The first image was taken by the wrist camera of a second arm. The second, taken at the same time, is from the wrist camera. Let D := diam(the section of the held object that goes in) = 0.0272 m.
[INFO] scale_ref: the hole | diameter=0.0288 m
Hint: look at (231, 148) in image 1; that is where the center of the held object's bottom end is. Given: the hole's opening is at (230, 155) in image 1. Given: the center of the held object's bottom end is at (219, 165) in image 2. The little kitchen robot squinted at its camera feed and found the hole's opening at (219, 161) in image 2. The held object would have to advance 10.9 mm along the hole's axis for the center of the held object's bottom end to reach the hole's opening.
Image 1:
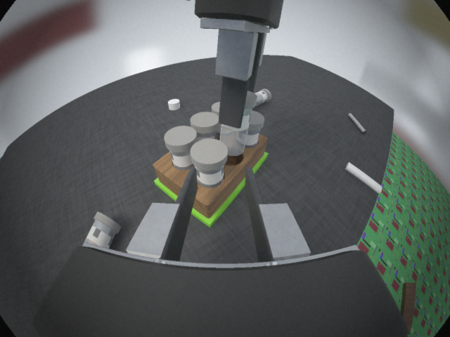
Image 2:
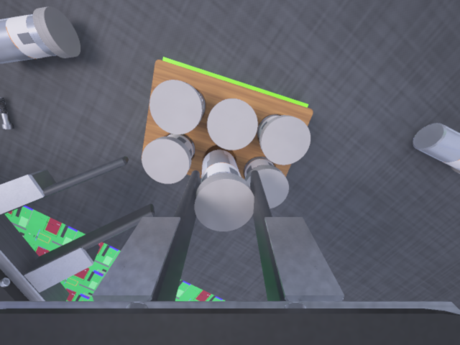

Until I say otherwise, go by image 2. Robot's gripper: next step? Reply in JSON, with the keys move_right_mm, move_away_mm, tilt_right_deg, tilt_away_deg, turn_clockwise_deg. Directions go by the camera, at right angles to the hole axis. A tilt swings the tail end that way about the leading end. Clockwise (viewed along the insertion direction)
{"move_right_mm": -0.1, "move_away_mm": -0.2, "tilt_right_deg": -6, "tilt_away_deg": 0, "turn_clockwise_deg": 0}
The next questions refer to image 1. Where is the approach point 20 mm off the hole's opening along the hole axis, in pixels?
(231, 142)
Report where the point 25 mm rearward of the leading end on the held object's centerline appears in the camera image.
(234, 129)
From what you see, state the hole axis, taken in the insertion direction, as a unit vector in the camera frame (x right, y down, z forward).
[-0.04, 0.66, 0.75]
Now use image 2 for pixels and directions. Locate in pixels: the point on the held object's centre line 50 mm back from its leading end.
(223, 194)
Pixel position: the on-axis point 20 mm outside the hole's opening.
(218, 169)
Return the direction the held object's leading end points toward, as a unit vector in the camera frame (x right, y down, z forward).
[-0.10, -0.38, 0.92]
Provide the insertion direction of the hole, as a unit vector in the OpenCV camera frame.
[0.00, -0.36, 0.93]
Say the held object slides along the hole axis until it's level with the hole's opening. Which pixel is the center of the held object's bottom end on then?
(219, 161)
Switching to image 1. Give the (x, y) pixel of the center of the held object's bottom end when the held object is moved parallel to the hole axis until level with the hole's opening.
(230, 155)
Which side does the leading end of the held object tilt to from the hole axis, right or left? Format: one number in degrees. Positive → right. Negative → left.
-3
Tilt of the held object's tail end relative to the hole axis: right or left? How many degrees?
right, 3°
